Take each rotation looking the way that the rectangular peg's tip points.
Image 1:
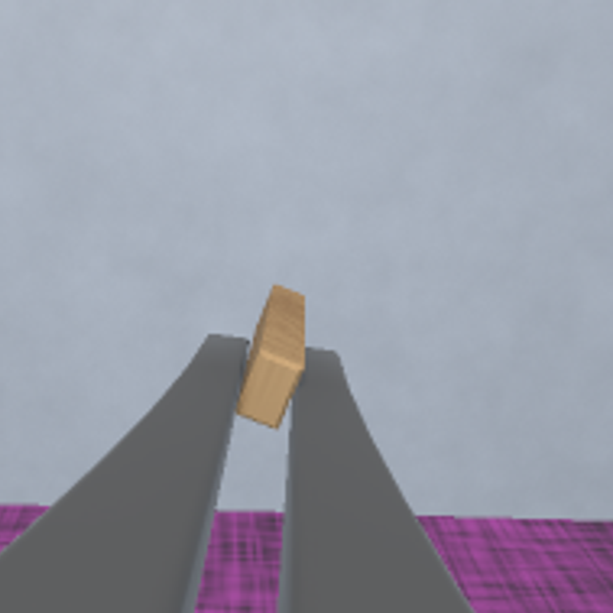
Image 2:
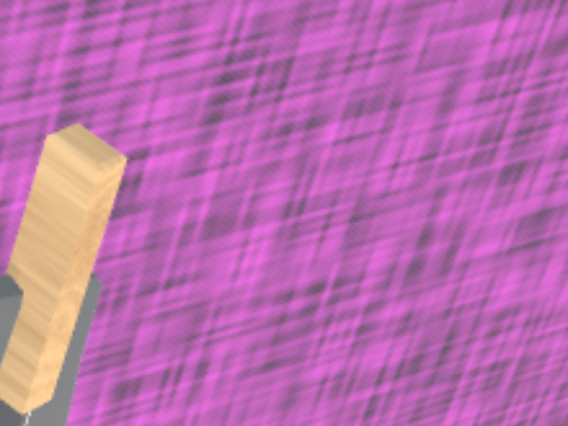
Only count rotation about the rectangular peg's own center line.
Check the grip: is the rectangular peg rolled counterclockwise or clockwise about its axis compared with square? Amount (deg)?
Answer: clockwise, 14°
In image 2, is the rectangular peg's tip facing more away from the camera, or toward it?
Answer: toward
